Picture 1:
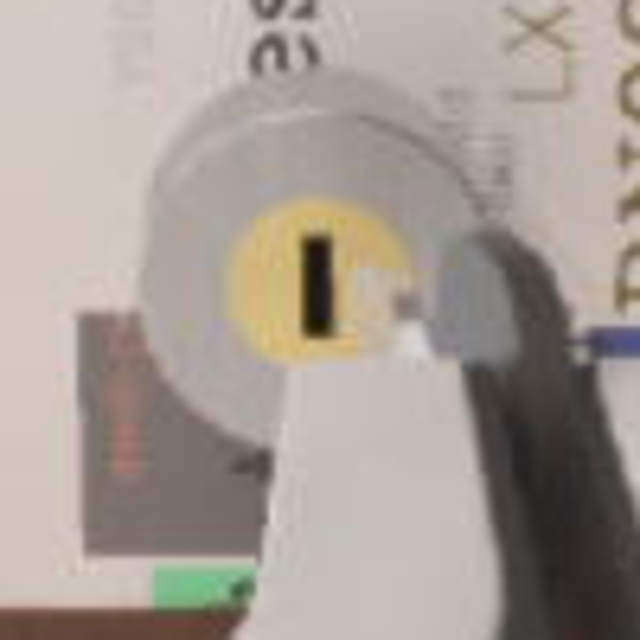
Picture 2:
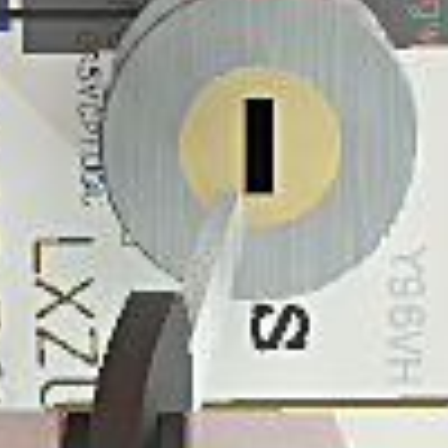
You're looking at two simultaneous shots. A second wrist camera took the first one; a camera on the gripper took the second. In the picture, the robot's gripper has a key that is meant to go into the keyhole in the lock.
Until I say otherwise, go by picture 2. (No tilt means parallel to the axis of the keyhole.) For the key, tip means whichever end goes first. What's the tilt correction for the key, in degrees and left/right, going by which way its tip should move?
9° left
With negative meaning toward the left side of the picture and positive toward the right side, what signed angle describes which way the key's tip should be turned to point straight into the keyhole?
-9°
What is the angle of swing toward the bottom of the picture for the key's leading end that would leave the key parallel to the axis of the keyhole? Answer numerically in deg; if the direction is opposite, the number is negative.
8
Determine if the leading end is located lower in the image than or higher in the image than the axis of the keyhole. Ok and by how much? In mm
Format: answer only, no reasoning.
lower, 3.6 mm
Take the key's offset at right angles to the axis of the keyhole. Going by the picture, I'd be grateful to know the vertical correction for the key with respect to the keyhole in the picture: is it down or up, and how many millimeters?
Up, 3.6 mm
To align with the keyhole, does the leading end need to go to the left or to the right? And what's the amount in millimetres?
right, 2.5 mm
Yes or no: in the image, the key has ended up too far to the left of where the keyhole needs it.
Yes
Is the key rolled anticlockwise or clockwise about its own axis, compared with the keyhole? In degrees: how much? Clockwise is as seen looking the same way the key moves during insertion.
clockwise, 1°
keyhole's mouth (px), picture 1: (318, 285)
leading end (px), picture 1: (357, 292)
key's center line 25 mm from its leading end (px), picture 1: (429, 371)
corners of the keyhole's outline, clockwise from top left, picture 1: (301, 233), (333, 232), (334, 338), (302, 338)
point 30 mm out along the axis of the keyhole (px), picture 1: (327, 441)
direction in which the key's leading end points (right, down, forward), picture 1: [-0.15, -0.03, 0.99]
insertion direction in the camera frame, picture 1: [0.00, -0.18, 0.98]
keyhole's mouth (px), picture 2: (259, 146)
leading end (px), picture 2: (232, 222)
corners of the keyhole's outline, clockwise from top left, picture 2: (244, 98), (274, 97), (273, 194), (245, 195)
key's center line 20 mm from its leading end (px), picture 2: (197, 327)
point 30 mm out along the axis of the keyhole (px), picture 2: (274, 237)
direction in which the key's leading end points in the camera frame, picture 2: [0.15, -0.51, 0.85]
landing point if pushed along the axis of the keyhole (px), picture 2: (229, 188)
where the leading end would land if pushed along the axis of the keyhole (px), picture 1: (351, 240)
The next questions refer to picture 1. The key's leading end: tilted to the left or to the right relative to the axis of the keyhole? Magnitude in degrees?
left, 9°
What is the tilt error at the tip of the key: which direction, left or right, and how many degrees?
Left, 9°
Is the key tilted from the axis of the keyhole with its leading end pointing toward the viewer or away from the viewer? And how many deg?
away, 8°
